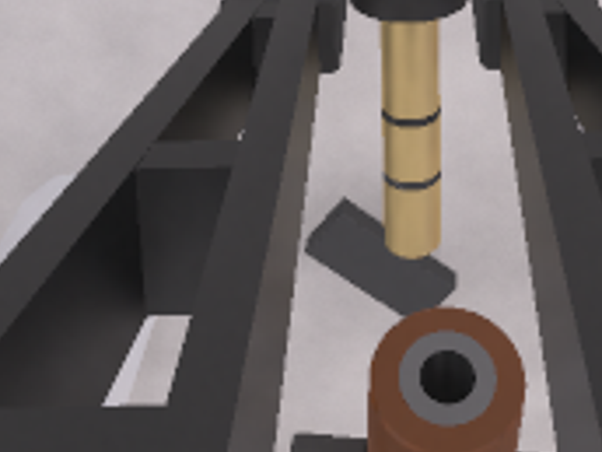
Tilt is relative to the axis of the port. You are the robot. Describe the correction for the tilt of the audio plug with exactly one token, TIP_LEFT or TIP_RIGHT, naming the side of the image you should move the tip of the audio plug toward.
TIP_LEFT

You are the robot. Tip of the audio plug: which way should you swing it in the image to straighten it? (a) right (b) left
b

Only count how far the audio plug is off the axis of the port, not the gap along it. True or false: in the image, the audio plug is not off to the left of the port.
False

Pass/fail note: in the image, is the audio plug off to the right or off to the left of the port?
Off to the left

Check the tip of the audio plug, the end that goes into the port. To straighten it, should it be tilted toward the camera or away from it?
Away from it

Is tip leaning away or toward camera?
toward

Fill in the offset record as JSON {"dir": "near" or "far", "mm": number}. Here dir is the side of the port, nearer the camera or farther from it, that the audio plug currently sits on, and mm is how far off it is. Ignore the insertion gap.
{"dir": "far", "mm": 0.8}
